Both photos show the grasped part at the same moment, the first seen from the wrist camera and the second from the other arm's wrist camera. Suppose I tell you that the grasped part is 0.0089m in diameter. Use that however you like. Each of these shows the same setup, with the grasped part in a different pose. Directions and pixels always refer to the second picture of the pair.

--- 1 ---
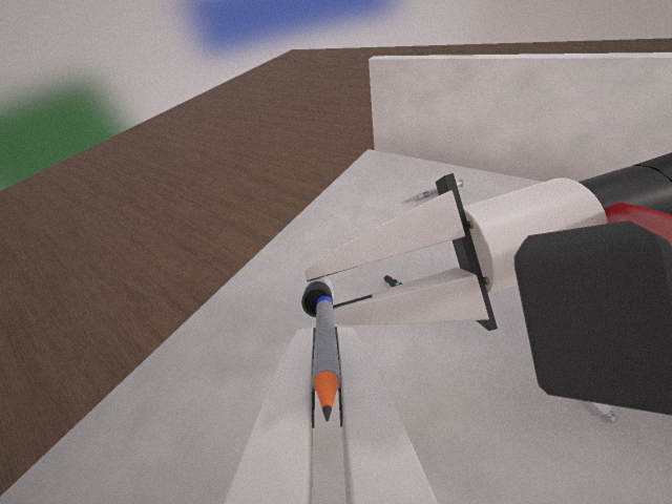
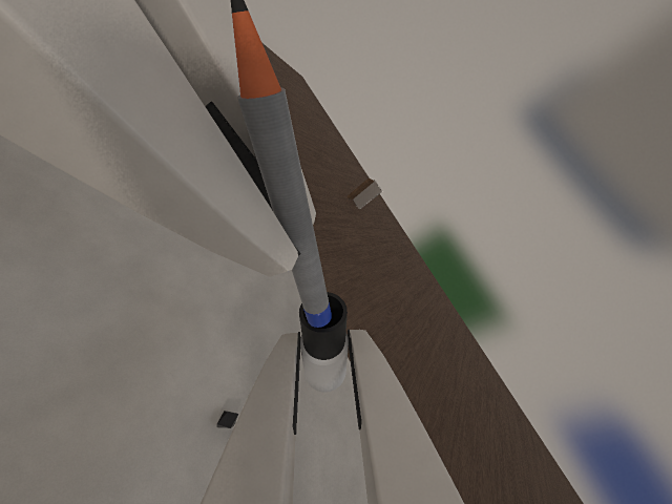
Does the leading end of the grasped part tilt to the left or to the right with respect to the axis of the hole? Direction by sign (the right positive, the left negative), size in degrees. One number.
+7
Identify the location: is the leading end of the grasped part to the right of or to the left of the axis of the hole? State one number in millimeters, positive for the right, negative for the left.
-1
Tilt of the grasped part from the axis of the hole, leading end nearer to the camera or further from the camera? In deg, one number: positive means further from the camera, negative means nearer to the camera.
-2
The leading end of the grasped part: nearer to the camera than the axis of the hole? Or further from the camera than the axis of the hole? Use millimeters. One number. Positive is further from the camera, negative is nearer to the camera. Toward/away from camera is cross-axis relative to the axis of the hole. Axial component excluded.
-4
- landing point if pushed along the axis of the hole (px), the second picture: [319, 320]

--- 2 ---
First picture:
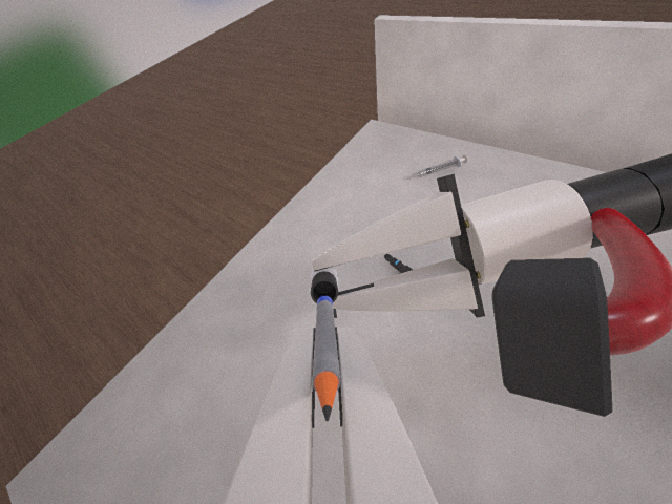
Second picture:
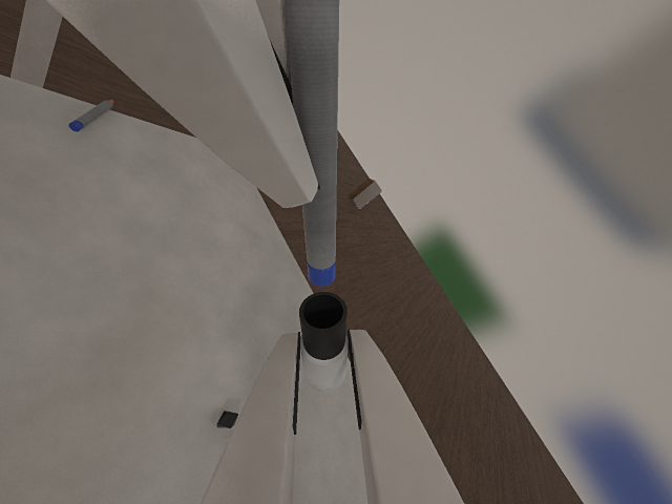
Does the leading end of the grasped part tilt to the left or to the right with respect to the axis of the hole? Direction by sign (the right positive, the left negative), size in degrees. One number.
0
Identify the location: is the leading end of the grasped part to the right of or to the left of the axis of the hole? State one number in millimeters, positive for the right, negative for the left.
0
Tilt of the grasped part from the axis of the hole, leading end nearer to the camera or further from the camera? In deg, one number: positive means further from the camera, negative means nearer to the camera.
0
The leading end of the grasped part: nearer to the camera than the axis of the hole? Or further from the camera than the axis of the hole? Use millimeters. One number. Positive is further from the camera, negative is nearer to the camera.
0
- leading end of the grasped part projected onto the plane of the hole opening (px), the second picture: [323, 310]

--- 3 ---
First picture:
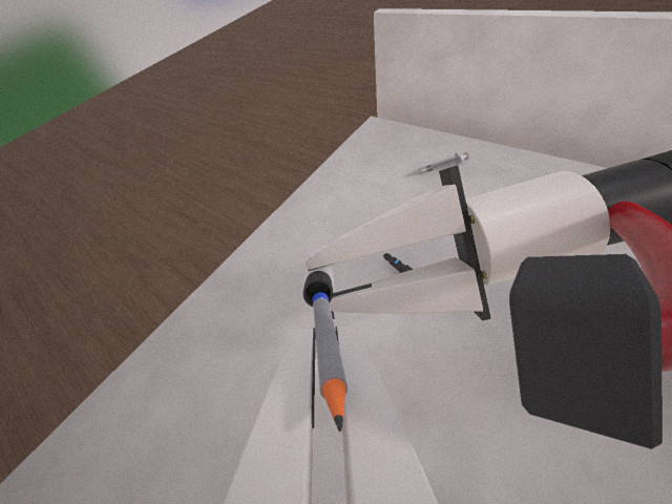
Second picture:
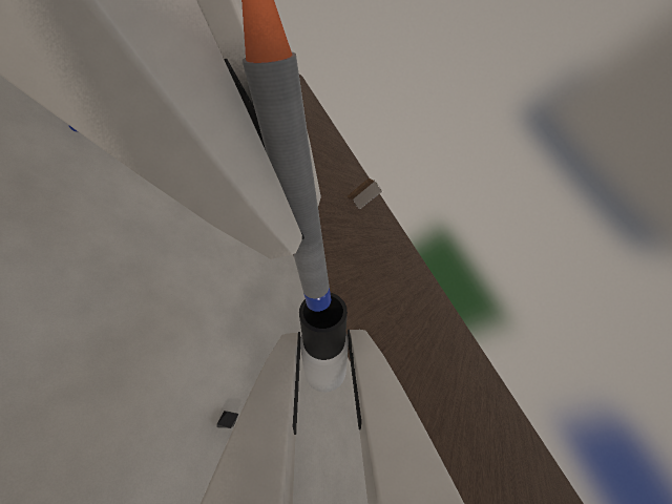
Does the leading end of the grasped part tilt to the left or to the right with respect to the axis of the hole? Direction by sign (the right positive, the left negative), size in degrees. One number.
+5
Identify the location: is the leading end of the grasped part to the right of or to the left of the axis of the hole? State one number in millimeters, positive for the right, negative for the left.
-1
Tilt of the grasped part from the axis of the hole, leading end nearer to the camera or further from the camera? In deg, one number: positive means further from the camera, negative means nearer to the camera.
+3
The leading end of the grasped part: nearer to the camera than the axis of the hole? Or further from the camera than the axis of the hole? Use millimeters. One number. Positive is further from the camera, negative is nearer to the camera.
-1
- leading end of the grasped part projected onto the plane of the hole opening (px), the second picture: [319, 313]

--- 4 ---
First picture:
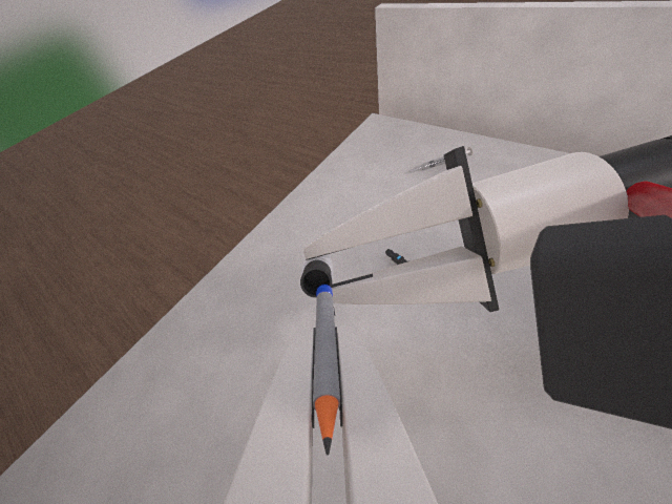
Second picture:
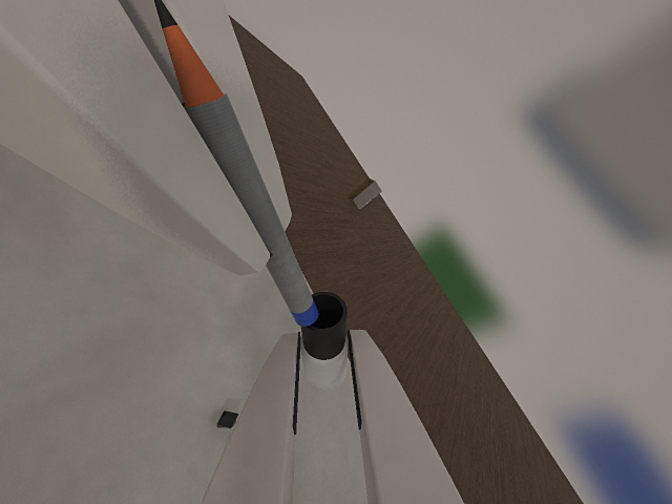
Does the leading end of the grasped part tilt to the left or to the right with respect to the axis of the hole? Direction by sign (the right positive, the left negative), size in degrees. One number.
+12
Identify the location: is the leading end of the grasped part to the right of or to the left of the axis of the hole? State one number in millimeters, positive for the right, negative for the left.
-6
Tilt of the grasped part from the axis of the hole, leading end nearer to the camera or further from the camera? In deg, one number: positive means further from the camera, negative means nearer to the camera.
-4
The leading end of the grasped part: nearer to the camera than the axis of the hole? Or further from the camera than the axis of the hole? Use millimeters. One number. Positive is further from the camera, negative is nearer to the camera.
-3
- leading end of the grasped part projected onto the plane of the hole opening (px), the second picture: [307, 318]

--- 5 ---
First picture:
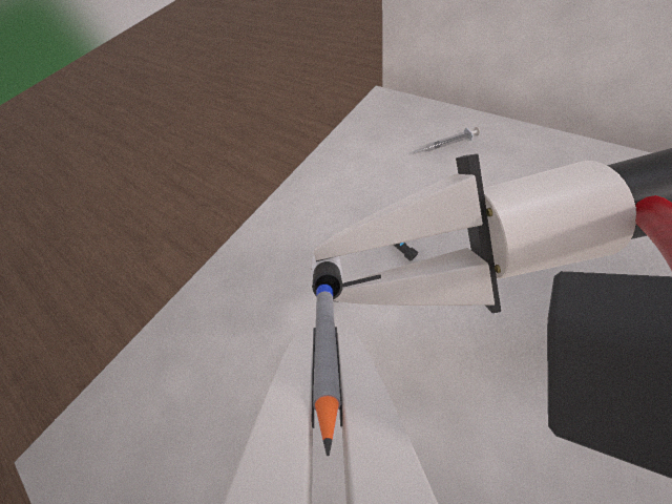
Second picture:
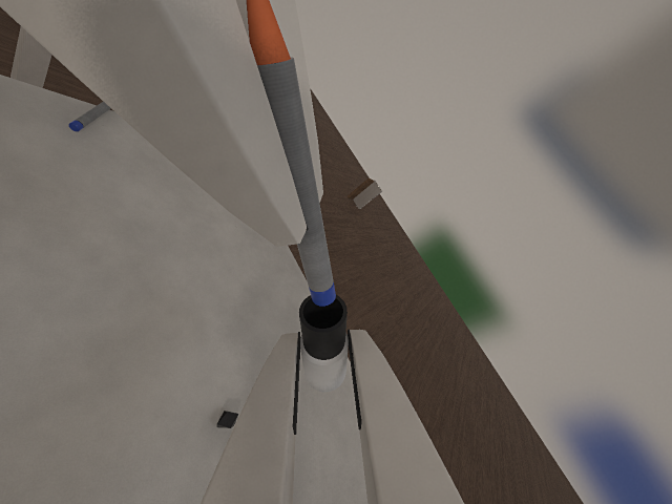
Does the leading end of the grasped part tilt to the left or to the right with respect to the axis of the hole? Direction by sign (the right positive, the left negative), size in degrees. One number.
+7
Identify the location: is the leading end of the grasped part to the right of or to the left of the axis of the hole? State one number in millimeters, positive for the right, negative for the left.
+1
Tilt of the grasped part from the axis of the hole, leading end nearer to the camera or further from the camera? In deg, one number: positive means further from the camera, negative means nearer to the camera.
-2
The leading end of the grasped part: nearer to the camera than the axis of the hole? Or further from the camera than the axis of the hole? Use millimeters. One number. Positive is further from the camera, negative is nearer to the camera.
+2
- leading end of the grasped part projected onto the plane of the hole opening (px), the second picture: [324, 306]

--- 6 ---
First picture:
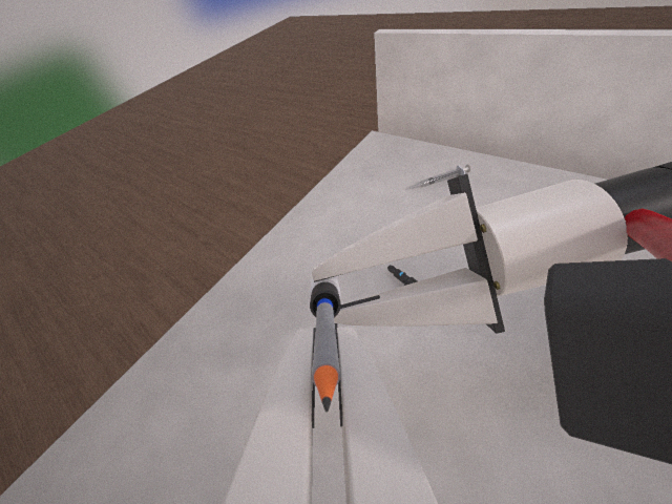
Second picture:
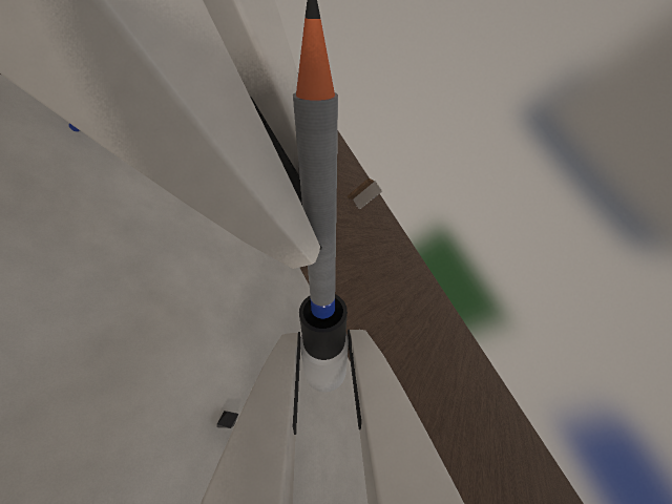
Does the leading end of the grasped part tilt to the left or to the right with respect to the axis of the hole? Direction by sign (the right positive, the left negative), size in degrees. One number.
0
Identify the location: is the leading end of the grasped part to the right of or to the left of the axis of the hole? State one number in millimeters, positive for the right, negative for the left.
0
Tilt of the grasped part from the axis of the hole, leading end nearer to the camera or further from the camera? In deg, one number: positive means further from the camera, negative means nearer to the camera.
0
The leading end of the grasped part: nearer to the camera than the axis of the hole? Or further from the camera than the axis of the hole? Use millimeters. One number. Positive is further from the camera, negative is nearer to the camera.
0
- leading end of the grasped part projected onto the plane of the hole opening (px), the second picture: [323, 310]
